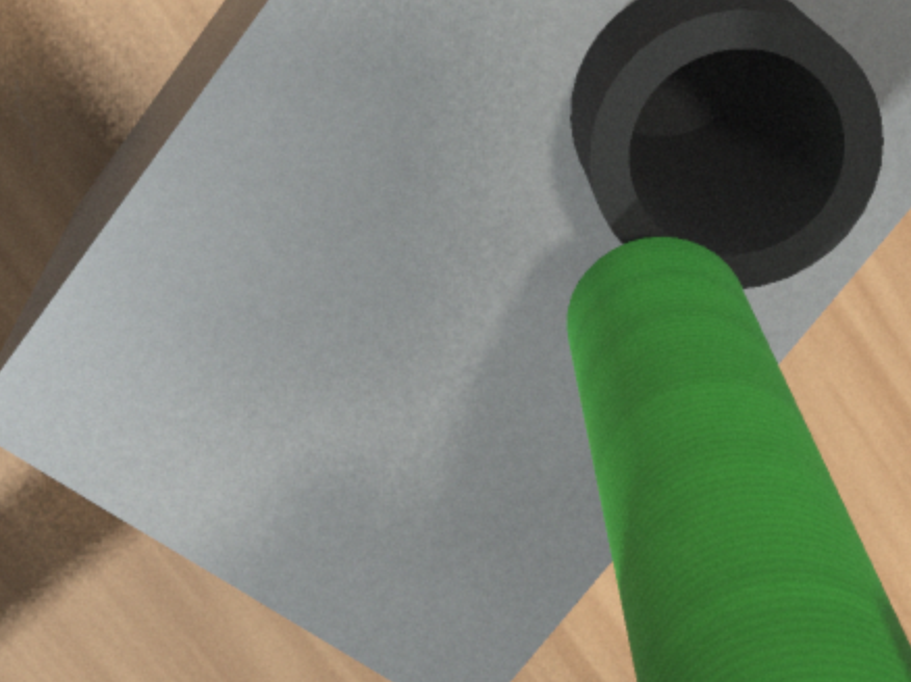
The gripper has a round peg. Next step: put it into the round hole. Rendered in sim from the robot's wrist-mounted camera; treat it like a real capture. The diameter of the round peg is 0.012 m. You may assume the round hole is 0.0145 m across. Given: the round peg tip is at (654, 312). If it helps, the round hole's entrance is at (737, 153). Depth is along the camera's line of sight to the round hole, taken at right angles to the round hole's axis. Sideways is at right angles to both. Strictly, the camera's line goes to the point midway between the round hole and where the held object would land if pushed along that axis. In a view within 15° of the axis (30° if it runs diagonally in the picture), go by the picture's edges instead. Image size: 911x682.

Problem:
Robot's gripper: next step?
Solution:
Swing the round peg's rear end 2° right, pivoting on its tip. Shift the round peg 10.0 mm right and 6.7 mm to the near side. Then push it straight in.
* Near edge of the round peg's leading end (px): (621, 254)
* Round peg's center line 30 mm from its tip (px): (749, 600)
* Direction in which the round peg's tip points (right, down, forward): [-0.01, -0.27, 0.96]
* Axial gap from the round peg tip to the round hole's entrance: 1.6 mm
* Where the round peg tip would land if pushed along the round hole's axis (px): (650, 302)
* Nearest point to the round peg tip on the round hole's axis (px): (742, 161)
